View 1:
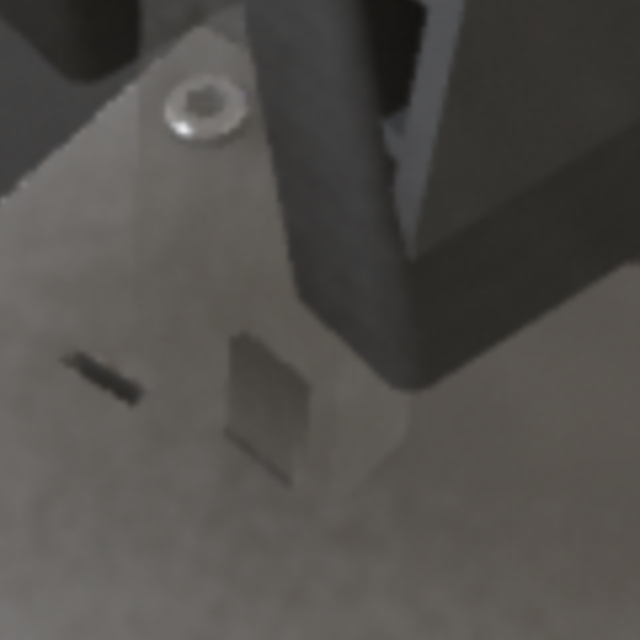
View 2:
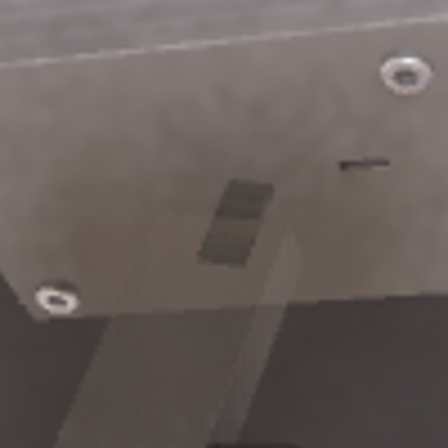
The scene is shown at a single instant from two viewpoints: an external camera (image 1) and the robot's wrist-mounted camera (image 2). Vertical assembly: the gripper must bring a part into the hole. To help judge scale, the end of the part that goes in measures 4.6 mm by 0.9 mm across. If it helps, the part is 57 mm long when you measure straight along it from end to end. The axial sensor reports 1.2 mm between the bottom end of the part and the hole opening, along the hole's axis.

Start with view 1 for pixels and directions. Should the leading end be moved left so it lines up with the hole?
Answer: yes
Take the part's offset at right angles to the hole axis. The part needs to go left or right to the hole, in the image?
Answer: Left
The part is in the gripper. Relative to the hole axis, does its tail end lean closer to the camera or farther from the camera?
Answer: closer
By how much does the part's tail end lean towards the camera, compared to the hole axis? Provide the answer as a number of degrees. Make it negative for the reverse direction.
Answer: 8.5
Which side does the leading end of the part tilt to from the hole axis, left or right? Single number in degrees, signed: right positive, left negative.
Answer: -6.1
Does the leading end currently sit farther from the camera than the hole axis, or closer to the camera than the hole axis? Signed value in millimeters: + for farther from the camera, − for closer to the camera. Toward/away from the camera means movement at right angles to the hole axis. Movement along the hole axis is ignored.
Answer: -8
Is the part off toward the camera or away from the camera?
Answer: toward the camera
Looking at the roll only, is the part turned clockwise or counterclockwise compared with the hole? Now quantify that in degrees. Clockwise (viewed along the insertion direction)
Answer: 2.9° clockwise
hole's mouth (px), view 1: [105, 375]
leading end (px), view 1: [264, 458]
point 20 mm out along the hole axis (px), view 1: [57, 112]
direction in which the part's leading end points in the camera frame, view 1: [-0.08, 0.61, 0.79]
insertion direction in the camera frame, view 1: [0.05, 0.71, 0.71]
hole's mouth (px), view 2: [363, 165]
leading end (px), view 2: [252, 184]
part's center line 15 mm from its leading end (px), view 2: [198, 316]
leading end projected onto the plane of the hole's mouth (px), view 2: [254, 175]
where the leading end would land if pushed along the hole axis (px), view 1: [266, 472]
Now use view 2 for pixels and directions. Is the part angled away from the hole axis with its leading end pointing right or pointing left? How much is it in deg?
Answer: 10.0° right
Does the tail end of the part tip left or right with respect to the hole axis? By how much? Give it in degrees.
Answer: 10.0° left
